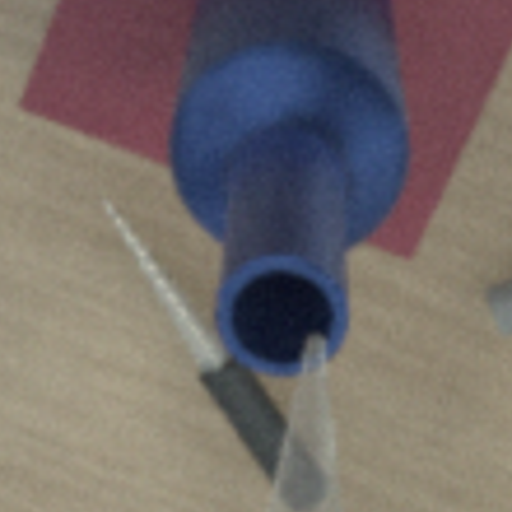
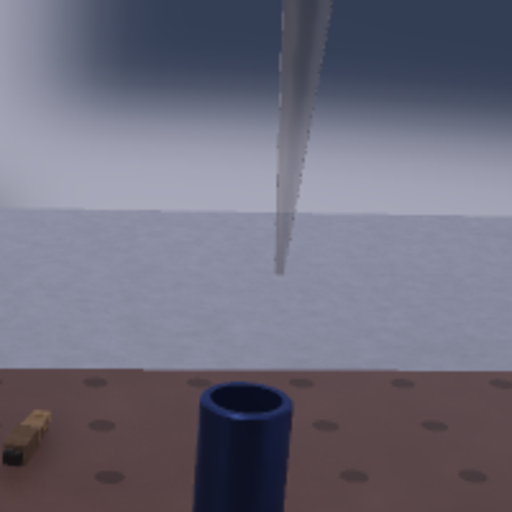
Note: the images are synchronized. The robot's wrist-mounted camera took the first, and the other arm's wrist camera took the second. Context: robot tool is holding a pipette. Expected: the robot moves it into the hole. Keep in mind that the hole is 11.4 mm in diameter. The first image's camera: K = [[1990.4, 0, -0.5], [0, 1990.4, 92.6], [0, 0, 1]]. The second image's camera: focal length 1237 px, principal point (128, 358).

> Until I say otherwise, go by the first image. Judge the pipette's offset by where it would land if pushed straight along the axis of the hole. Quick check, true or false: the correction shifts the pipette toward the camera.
False

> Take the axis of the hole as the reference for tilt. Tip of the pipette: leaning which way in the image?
Right

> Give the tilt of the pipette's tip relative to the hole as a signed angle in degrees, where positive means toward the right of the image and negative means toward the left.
+2°

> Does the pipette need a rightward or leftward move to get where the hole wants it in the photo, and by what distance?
Leftward, 3.5 mm
